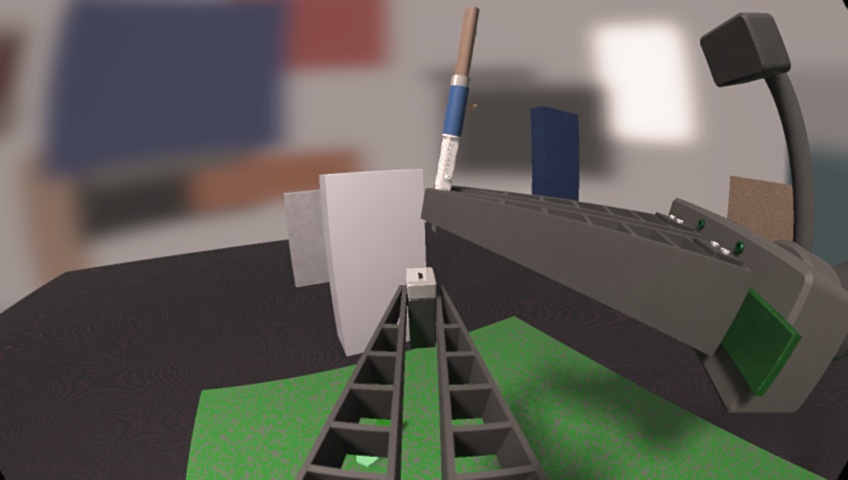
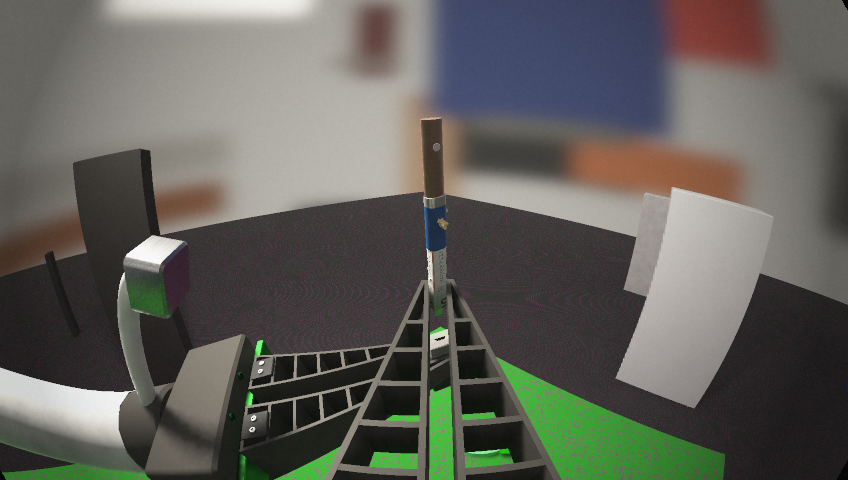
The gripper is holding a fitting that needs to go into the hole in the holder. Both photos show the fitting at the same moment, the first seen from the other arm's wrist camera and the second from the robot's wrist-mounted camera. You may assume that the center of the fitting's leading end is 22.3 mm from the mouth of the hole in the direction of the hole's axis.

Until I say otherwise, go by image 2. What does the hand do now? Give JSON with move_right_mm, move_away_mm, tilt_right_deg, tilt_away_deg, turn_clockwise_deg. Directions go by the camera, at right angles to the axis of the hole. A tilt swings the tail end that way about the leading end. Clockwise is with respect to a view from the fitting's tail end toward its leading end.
{"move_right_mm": 0.2, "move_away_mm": 6.8, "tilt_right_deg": -1, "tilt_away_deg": 10, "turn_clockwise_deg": 7}
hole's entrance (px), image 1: [420, 275]
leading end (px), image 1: [434, 231]
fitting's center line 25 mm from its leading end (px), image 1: [445, 173]
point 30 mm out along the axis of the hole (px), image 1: [419, 212]
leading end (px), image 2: [438, 314]
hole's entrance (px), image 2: [440, 338]
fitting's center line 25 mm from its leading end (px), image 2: [437, 275]
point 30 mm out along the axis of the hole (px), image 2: [437, 294]
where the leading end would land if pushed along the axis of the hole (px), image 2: [440, 346]
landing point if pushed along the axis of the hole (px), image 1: [434, 277]
